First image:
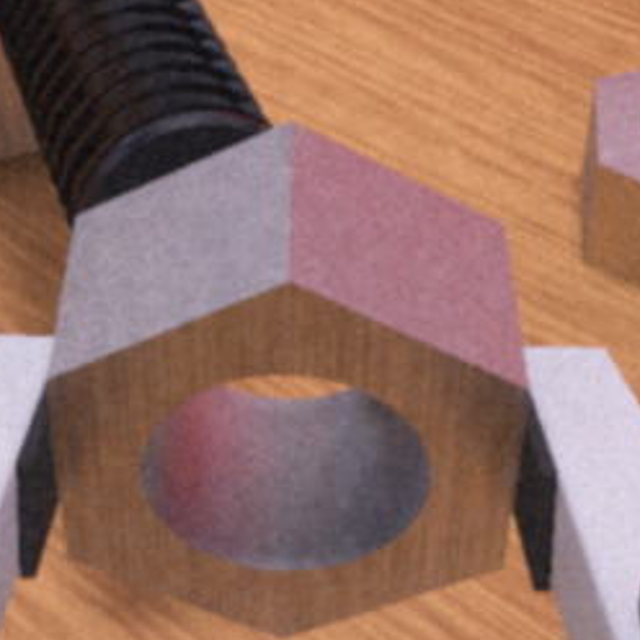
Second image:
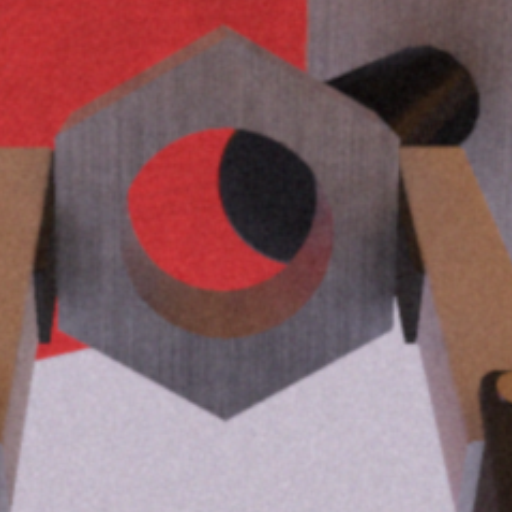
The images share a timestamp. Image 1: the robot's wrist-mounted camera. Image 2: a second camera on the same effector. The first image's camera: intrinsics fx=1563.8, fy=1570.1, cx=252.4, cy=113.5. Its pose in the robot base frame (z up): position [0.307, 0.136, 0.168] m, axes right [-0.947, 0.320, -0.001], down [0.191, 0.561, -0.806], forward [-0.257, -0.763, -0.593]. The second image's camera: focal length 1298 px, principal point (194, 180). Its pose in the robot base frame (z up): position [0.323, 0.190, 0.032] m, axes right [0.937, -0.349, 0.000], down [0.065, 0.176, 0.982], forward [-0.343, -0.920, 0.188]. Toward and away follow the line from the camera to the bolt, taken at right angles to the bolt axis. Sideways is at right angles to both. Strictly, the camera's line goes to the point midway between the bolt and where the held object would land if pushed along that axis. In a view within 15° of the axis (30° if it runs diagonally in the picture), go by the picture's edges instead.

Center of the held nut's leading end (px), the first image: (288, 308)
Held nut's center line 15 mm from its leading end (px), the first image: (286, 429)
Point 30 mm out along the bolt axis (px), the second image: (222, 232)
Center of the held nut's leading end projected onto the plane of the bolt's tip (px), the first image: (237, 209)
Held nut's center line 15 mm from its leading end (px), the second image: (225, 224)
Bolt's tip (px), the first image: (188, 213)

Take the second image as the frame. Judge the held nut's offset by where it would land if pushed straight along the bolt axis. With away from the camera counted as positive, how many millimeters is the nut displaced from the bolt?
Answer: 4 mm

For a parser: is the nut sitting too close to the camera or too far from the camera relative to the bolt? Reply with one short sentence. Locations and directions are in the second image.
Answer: It is too far from the camera.
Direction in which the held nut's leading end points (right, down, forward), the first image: [0.03, -0.59, 0.80]

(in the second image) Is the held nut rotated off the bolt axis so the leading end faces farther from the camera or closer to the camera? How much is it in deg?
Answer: 17.3 degrees farther

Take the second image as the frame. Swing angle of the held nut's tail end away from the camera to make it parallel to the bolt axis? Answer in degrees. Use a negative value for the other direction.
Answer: +17.3
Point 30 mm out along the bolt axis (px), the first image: (290, 427)
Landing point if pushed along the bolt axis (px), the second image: (258, 177)

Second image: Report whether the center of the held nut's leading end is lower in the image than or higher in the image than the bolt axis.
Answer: Higher

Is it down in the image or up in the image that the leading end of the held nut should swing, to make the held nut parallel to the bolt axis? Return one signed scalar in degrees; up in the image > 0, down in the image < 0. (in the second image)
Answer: -11.1

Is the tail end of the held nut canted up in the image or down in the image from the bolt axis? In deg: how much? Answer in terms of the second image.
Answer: 11.1 degrees down
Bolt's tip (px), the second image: (294, 185)
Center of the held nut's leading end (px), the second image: (222, 198)

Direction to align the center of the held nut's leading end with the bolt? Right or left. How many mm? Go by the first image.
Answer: 5 mm left
